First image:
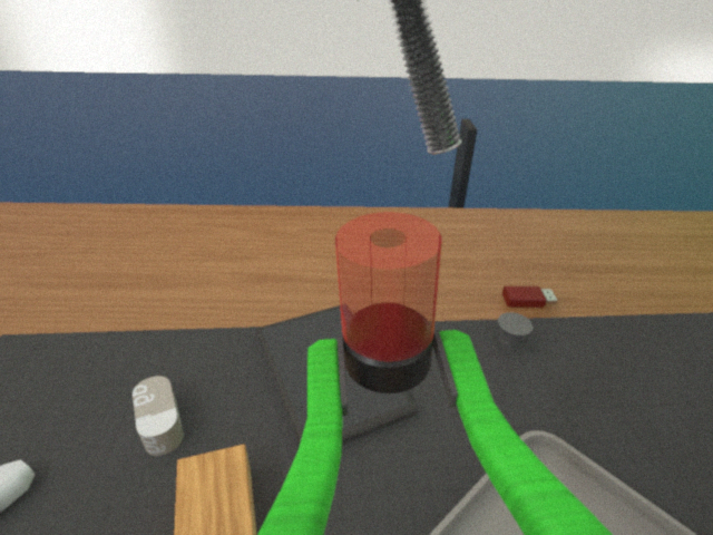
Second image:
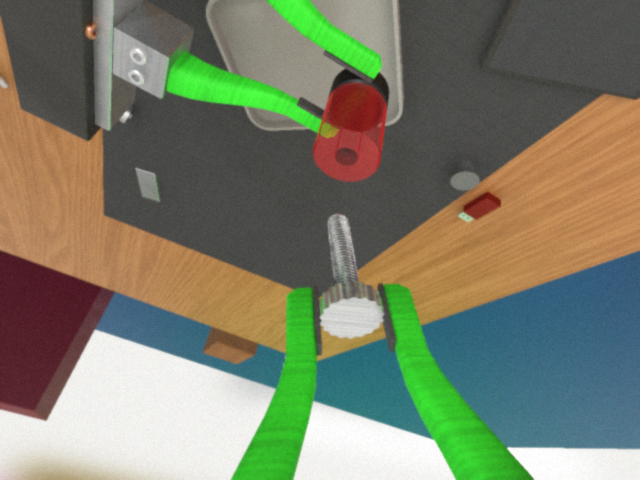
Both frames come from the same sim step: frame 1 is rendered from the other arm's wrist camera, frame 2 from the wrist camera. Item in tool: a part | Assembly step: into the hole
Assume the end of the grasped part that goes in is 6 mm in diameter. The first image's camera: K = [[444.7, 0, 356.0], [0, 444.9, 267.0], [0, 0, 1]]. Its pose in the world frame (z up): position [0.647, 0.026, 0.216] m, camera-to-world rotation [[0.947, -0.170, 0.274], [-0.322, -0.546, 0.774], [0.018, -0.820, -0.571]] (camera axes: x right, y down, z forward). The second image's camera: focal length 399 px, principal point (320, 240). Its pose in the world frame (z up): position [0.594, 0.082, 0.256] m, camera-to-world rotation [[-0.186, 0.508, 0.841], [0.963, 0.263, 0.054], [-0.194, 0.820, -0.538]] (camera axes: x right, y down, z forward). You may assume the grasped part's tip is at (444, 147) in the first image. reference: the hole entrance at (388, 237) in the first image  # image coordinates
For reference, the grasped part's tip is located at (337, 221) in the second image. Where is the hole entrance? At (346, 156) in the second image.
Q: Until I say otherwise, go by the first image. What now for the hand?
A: Tilt the part's rear end 18.2° right and 3.3° to the near side, pivoting on its leading end. Shift the part 0.0092 m left and 0.0073 m to the near side. Then push it straight in.

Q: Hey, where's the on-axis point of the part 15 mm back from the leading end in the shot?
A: (421, 57)

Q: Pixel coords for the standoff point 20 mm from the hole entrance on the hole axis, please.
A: (388, 127)

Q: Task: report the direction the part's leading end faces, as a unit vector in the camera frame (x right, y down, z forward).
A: [0.34, 0.81, 0.47]

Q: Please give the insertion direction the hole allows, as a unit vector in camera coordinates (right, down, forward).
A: [0.04, 0.81, 0.59]

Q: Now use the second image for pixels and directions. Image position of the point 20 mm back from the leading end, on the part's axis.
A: (345, 271)

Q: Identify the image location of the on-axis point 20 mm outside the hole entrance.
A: (335, 209)

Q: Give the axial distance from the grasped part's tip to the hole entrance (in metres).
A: 0.0142 m

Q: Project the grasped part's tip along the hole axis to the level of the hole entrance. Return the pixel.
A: (344, 186)

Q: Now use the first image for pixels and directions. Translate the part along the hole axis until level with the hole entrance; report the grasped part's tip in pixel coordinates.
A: (438, 218)

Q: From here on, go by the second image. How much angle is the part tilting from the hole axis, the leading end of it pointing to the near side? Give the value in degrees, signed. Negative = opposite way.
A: -14.0
